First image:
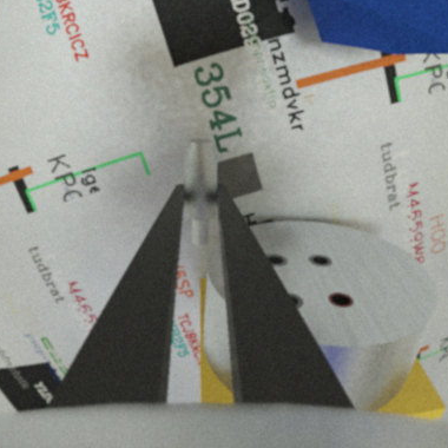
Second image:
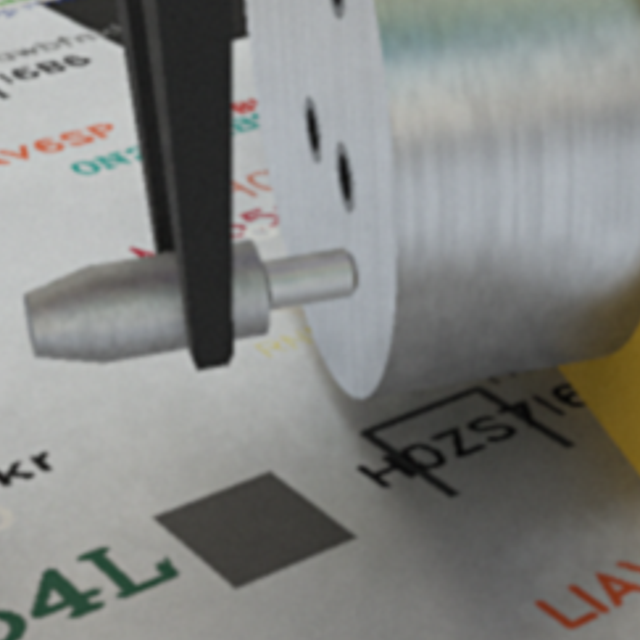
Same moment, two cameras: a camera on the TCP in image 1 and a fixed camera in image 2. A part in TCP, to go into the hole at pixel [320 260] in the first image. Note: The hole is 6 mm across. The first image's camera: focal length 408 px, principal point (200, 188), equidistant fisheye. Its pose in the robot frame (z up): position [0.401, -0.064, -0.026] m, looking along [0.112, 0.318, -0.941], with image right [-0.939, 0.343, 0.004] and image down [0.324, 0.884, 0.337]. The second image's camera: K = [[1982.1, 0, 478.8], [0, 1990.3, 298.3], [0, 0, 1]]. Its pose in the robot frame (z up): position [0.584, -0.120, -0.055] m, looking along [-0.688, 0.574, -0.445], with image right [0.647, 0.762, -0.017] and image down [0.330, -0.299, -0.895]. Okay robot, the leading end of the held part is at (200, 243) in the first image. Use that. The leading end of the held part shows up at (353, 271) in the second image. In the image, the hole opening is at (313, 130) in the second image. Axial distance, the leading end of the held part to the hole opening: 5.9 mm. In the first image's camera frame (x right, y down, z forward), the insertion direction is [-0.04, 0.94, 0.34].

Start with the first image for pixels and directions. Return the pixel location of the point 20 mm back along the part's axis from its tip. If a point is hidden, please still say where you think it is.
(200, 188)

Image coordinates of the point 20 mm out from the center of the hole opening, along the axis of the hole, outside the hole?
(329, 209)

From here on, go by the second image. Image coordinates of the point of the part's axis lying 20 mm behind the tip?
(176, 300)

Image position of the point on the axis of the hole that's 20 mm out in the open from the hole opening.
(161, 150)

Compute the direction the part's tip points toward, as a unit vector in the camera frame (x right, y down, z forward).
[0.94, -0.17, 0.30]

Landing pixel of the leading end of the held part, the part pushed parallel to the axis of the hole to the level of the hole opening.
(404, 263)

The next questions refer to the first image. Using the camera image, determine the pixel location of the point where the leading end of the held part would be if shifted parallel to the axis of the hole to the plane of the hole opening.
(199, 258)

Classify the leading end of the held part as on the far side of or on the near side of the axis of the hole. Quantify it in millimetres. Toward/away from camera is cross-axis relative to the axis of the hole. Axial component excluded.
8.8 mm to the near side

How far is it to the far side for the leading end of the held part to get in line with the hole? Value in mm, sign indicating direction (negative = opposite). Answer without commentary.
8.8

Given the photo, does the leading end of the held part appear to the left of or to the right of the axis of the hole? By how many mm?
42.6 mm left

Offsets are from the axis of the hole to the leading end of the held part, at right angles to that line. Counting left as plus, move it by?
-42.6 mm

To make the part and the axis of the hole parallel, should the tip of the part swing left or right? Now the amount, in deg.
2 degrees left

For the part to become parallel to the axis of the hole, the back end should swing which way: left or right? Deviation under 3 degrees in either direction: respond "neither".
neither

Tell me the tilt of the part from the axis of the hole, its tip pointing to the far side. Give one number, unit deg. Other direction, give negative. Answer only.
1

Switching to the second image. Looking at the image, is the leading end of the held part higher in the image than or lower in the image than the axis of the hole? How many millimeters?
17.4 mm lower
